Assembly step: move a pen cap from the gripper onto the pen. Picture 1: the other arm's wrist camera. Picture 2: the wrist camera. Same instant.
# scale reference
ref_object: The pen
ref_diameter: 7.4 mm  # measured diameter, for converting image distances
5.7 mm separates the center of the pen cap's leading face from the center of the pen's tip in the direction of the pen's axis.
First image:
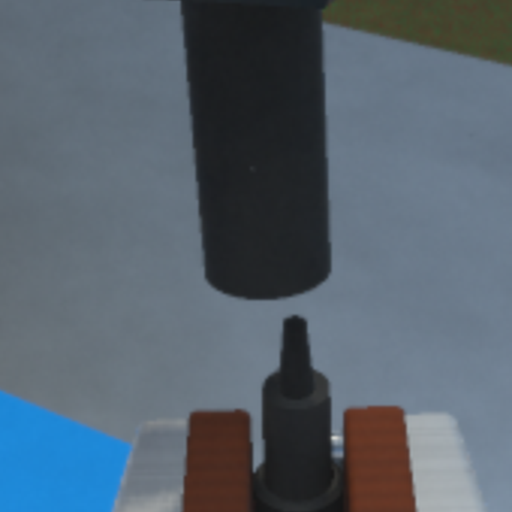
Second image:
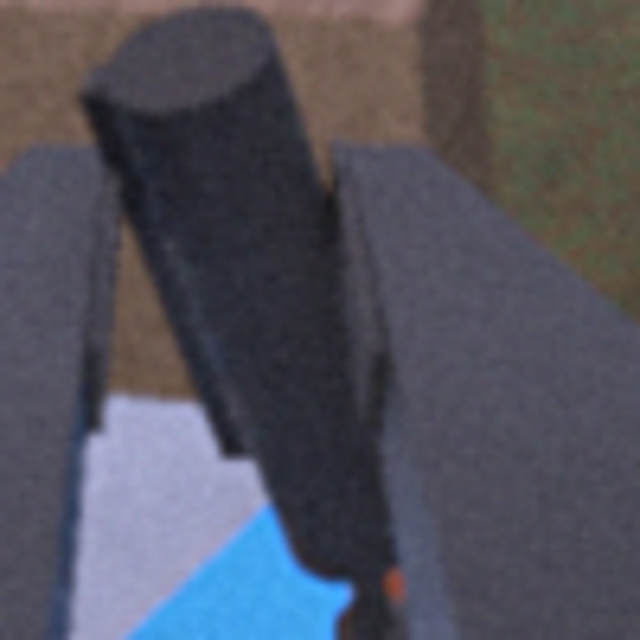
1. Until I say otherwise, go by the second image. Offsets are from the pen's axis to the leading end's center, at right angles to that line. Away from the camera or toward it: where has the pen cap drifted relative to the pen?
Toward it
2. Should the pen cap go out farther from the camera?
Yes
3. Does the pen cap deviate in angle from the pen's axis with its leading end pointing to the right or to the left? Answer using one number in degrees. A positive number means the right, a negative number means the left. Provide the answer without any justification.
9.8
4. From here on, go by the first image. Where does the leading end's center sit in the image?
(268, 273)
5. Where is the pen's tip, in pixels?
(294, 322)
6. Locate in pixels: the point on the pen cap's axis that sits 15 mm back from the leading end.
(258, 113)
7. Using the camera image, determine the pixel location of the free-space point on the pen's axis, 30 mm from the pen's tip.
(287, 17)
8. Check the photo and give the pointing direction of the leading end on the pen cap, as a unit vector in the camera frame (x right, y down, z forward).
[0.04, 0.85, 0.52]
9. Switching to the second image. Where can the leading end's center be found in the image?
(360, 530)
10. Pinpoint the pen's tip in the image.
(366, 558)
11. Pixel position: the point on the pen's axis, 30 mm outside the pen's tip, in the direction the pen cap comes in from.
(337, 273)
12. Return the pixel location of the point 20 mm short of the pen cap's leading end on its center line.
(293, 346)
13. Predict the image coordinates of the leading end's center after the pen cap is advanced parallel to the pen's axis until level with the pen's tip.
(365, 580)
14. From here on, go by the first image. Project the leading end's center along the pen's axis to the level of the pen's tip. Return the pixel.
(270, 324)
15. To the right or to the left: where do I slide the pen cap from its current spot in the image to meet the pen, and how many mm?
To the right, 2.3 mm
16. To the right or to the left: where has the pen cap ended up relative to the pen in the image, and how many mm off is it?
To the left, 2.3 mm
